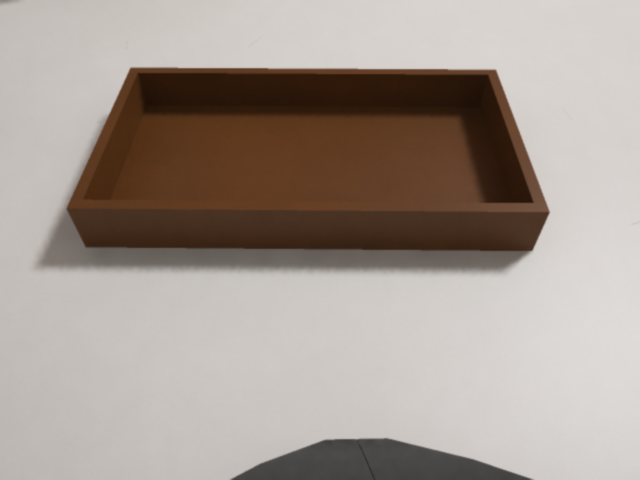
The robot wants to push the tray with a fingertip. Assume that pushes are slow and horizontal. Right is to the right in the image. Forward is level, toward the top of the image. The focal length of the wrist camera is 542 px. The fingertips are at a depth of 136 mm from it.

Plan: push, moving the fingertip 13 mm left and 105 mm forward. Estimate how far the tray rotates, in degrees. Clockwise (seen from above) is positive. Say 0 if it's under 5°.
0
